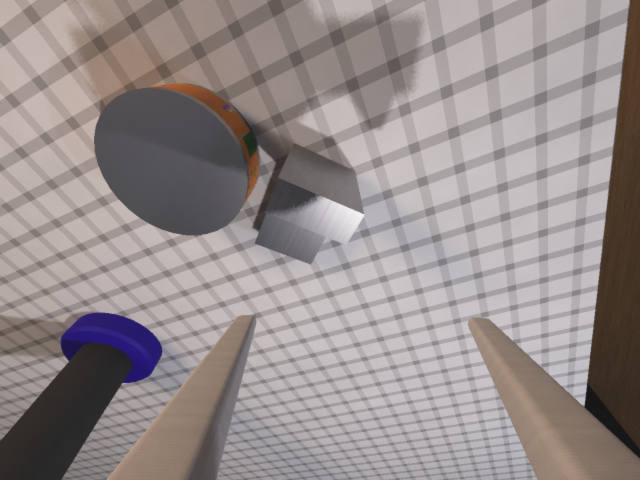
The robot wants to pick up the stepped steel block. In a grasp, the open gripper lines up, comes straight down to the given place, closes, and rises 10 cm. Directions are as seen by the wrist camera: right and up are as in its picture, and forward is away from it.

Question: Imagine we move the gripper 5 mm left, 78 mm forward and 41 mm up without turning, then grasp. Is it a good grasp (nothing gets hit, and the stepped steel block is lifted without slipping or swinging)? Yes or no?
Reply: No

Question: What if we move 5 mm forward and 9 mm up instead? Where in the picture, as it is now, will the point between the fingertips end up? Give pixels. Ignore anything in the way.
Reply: (358, 292)

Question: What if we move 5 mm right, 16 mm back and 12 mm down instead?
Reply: (385, 377)
